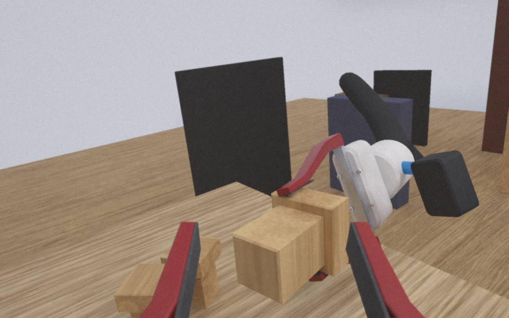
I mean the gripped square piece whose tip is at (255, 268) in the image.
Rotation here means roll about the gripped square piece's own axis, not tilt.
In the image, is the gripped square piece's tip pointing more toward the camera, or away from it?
Toward

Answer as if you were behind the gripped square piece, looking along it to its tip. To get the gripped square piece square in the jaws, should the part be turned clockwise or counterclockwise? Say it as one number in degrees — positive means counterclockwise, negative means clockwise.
-22
